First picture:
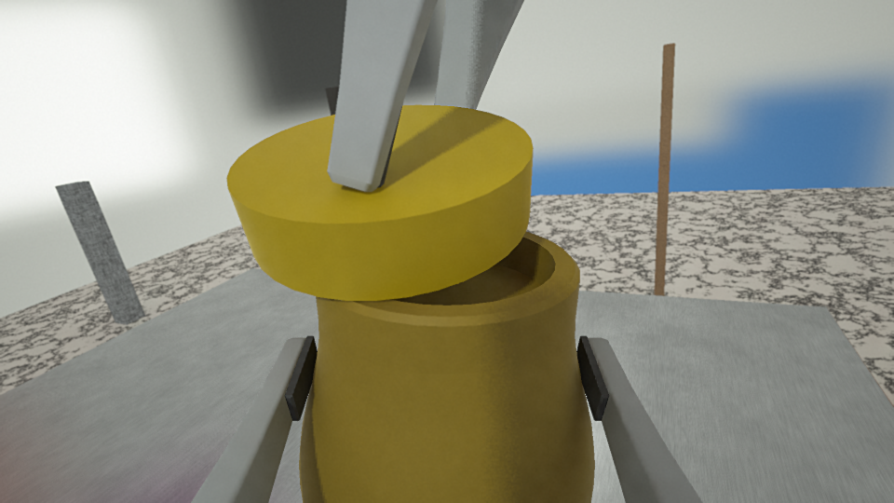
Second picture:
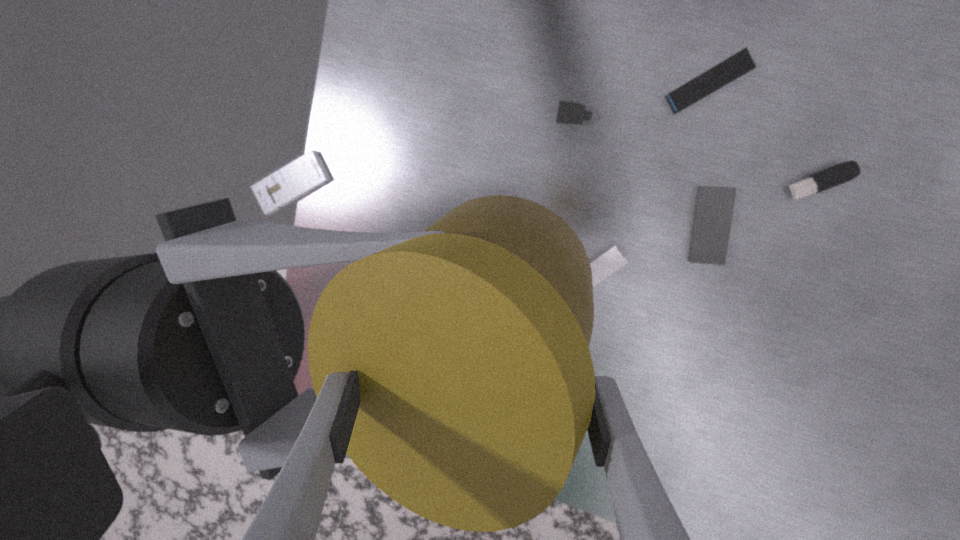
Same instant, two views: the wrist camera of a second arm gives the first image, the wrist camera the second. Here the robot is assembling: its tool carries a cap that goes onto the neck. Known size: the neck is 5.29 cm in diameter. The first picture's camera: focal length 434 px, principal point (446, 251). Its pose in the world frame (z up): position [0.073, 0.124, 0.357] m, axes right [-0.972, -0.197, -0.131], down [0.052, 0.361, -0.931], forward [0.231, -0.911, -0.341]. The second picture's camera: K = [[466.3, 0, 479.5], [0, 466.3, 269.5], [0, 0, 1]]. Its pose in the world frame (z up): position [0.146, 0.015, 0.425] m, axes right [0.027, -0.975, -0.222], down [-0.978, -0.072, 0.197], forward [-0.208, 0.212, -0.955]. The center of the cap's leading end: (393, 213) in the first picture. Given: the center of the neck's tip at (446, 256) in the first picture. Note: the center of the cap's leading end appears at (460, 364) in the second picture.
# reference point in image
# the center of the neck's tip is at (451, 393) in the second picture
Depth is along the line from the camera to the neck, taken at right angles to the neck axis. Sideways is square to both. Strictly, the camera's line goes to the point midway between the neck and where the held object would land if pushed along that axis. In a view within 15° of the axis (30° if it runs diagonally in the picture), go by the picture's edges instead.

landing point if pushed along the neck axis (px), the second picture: (468, 348)
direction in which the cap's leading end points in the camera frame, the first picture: [0.06, 0.82, 0.56]
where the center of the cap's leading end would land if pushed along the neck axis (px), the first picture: (394, 245)
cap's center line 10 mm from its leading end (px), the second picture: (436, 387)
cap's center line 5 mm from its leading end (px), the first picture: (390, 192)

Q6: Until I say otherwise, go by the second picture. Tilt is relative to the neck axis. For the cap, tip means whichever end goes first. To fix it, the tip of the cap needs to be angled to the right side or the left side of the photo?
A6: It needs to be angled to the left side.

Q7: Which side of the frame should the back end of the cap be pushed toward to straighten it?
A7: Right
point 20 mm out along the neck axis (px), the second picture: (425, 450)
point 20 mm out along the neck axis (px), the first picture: (446, 157)

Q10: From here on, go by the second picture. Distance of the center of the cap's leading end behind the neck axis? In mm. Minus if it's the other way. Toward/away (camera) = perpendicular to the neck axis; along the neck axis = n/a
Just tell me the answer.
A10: -13

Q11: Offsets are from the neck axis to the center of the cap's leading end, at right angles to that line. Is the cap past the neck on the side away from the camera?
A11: No
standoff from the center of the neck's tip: 7 mm

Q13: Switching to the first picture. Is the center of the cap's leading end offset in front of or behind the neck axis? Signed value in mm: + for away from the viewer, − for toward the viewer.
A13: +7

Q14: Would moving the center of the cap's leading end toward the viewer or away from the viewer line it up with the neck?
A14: toward
